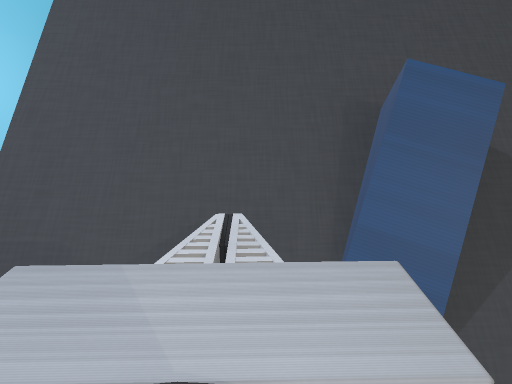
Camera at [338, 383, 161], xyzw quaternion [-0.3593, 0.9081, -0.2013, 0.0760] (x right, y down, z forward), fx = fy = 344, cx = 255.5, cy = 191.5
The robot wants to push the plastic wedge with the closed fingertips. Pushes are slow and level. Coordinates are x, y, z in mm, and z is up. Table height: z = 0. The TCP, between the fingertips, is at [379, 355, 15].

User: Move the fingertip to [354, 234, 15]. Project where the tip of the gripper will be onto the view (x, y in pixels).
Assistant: [424, 104]

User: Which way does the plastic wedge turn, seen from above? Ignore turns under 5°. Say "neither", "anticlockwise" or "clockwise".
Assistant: clockwise
